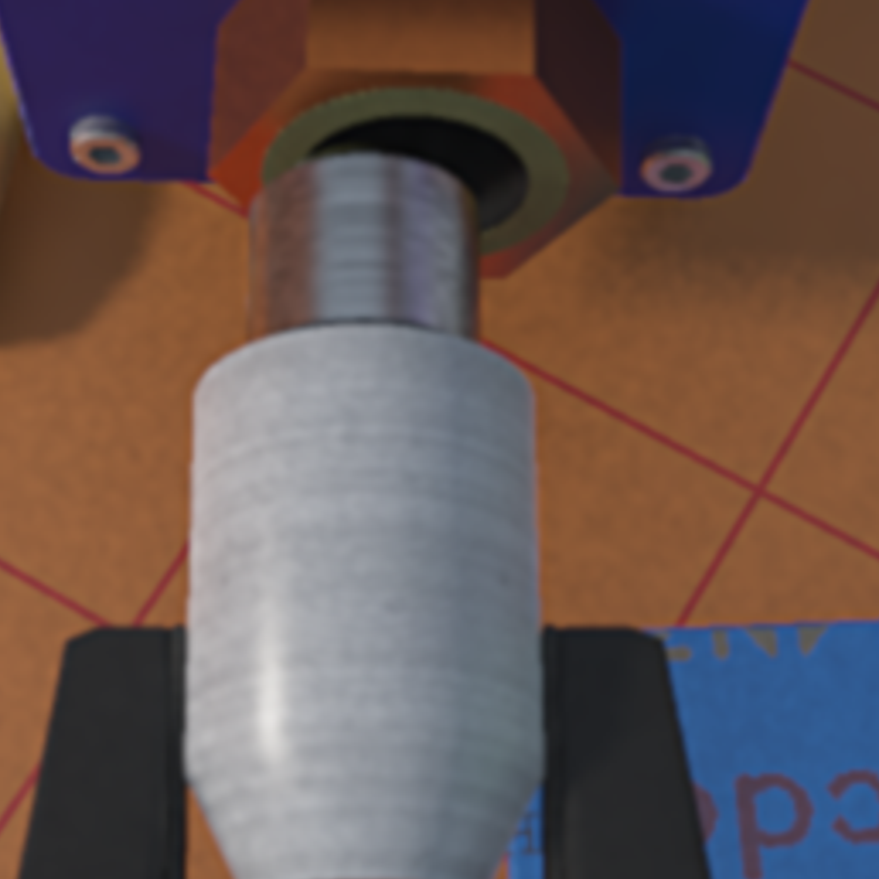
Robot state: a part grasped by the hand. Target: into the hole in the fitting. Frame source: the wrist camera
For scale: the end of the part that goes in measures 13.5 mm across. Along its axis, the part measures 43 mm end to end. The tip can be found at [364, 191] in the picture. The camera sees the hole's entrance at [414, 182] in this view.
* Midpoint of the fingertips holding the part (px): [364, 636]
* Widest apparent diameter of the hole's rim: 230 px
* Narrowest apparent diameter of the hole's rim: 131 px
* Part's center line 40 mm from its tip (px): [364, 852]
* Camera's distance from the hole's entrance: 12.0 cm
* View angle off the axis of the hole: 57°
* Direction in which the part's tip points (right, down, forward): [0.00, -0.97, 0.26]
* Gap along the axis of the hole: 2.1 mm
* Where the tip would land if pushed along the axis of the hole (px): [365, 160]
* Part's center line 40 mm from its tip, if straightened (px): [337, 850]
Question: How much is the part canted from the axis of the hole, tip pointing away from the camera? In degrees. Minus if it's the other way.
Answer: 0
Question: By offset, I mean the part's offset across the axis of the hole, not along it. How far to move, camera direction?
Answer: 2.2 mm away from the camera.
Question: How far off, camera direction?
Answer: 2.2 mm too close to the camera.
